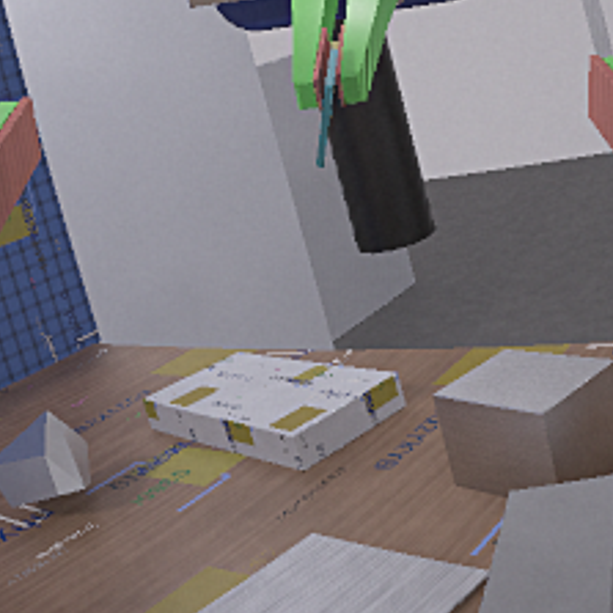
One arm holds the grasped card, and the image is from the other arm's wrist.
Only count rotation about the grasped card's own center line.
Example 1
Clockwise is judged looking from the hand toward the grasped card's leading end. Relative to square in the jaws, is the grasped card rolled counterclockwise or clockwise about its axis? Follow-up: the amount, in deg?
Counterclockwise, 16 degrees
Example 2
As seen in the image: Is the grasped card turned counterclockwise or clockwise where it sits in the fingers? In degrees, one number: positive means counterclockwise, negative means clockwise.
-16
